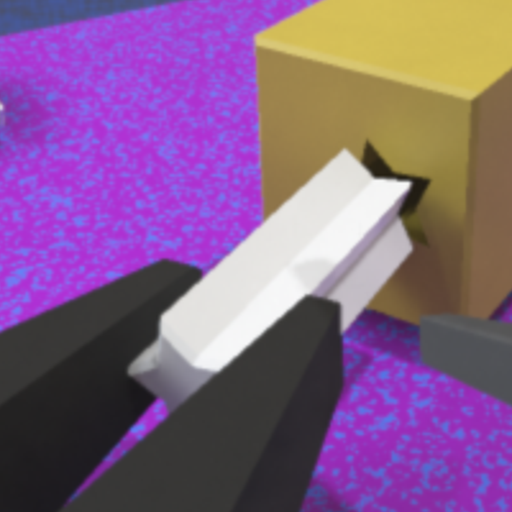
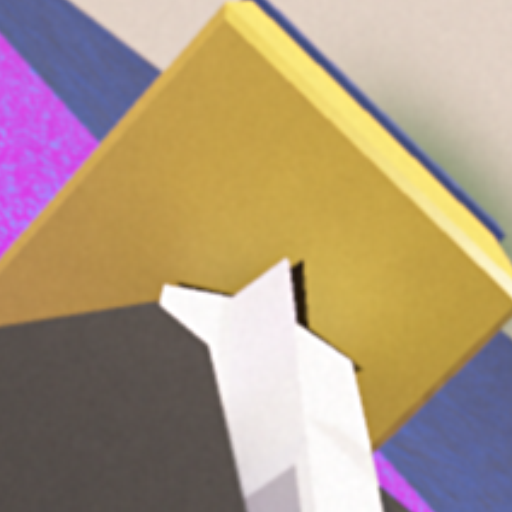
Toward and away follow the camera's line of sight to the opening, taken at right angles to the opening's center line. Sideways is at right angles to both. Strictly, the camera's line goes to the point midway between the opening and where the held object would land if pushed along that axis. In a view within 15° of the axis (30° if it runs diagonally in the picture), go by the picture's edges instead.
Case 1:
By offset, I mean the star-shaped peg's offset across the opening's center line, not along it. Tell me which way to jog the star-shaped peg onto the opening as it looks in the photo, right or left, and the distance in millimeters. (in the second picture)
Right, 1.2 millimeters

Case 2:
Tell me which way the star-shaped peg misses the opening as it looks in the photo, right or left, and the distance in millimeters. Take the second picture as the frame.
Left, 1.2 millimeters

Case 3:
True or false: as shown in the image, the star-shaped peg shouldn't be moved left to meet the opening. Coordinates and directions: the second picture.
True

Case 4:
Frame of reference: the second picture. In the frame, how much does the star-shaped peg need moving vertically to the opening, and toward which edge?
1.4 mm, toward the bottom edge

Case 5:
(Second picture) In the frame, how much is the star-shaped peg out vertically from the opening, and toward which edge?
1.4 mm, toward the top edge

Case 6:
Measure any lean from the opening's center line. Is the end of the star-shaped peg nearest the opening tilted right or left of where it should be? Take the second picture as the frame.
left

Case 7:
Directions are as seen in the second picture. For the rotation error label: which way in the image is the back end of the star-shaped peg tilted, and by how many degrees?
Right, 4°

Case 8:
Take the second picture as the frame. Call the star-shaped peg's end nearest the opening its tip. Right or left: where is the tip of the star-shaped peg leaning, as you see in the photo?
left

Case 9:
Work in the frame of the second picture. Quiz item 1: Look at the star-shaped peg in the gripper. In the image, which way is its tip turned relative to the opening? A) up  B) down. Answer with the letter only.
A

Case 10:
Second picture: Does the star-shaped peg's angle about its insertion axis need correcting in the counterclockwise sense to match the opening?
No.
